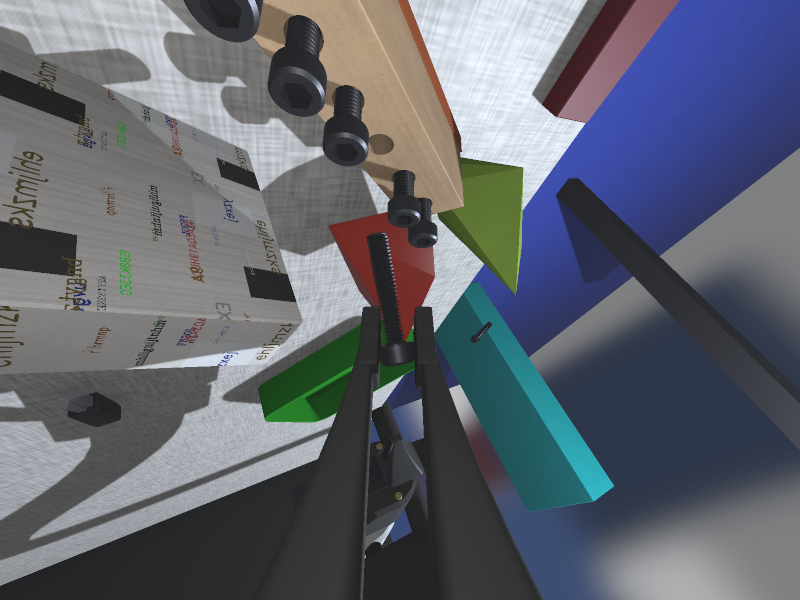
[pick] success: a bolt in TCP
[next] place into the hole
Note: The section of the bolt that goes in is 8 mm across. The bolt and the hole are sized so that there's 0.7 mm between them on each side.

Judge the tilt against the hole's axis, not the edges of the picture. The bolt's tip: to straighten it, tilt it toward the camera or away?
Away, by 13.5°.

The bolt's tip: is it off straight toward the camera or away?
Toward, by 13.5°.

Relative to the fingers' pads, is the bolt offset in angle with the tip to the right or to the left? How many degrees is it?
left, 10.1°

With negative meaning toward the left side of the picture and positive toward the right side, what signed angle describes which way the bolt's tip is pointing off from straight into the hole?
-11.0°

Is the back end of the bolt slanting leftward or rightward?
It slants rightward.

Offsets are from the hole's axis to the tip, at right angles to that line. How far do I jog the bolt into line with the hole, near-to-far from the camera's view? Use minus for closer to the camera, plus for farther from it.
-16.5 mm

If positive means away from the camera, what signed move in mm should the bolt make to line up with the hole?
-16.5 mm

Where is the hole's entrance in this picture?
[380, 144]

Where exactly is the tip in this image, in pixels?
[376, 235]

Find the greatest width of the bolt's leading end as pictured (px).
21 px

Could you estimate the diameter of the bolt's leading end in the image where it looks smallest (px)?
6 px

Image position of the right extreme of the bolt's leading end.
[387, 233]

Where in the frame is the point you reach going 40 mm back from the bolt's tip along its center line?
[396, 344]

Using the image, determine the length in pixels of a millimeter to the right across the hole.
3.0

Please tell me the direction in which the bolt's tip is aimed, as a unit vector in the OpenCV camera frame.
[-0.18, -0.98, 0.06]

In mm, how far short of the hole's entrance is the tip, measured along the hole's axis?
25.3 mm

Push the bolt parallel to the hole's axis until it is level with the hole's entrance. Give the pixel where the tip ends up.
[377, 177]

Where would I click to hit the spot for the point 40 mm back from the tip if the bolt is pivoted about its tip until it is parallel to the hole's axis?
[374, 345]
